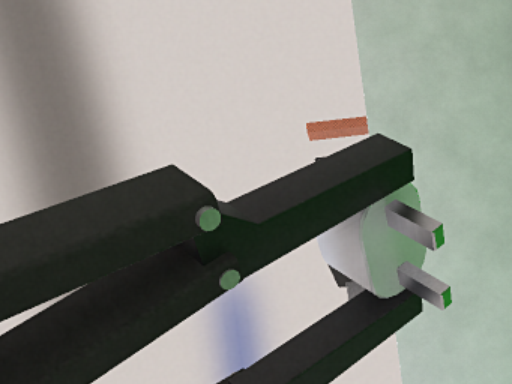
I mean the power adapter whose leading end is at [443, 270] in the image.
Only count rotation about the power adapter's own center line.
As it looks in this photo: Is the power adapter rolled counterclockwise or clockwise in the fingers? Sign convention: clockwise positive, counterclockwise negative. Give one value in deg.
-6
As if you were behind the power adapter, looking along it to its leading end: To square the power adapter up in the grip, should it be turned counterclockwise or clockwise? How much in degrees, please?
counterclockwise, 6°
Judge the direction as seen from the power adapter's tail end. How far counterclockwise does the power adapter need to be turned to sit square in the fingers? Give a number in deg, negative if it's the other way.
+6
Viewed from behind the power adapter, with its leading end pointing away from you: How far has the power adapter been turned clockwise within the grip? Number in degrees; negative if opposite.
+6
